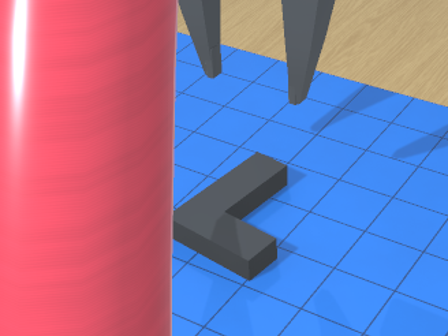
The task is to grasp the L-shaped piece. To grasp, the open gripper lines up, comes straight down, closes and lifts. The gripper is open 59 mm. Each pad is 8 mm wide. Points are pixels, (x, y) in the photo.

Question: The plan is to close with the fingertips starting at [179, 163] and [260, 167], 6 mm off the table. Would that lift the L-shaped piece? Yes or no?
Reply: No
